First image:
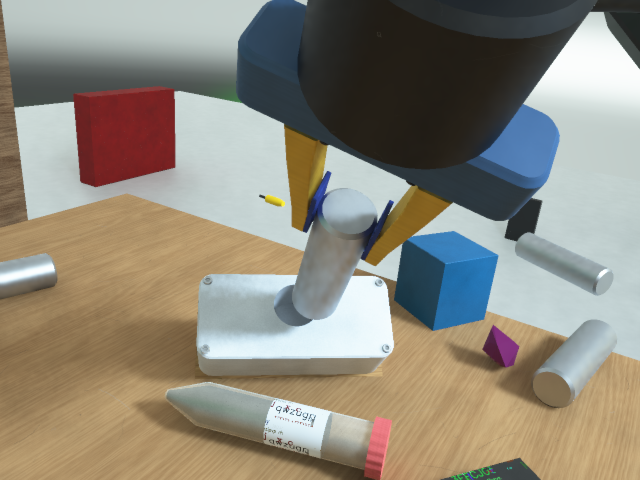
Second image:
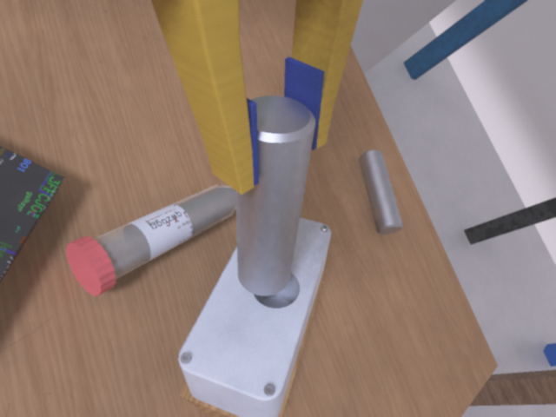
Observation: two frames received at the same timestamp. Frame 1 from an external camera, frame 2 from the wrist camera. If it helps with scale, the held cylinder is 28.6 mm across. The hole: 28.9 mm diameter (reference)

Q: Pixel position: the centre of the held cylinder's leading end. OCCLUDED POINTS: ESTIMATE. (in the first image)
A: [314, 299]
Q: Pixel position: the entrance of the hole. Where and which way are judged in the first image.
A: [296, 305]
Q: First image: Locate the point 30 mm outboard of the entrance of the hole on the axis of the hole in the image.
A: [302, 286]
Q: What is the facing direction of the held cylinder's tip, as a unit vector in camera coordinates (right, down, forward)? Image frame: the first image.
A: [-0.16, 0.48, 0.86]
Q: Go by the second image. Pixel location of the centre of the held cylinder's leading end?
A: [263, 274]
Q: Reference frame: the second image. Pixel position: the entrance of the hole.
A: [275, 287]
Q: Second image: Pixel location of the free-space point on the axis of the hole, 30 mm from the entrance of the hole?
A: [277, 256]
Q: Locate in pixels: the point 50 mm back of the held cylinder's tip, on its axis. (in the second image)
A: [268, 211]
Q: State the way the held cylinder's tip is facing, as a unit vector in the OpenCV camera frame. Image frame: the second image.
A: [-0.05, 0.69, 0.73]
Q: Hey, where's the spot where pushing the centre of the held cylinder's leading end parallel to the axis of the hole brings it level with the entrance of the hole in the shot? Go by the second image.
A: [263, 296]
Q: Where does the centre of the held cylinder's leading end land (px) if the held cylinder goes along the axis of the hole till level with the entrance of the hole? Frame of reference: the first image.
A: [309, 311]
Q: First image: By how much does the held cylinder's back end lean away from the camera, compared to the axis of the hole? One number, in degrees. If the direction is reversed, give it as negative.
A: +2
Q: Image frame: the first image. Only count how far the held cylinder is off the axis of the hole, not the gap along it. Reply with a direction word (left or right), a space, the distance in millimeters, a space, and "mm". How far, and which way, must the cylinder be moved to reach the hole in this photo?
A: left 10 mm
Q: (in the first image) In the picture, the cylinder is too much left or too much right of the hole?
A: Too much right
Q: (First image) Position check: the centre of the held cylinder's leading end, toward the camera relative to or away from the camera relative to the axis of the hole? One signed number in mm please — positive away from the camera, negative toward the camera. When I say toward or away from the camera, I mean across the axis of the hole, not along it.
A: -1
